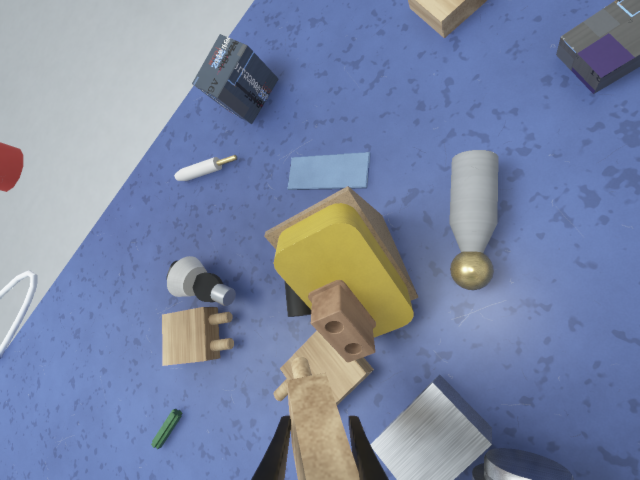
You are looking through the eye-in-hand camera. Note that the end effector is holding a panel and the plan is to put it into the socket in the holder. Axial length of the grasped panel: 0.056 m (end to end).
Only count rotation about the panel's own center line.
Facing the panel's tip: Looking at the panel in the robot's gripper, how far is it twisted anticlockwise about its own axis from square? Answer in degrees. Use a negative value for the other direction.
-1
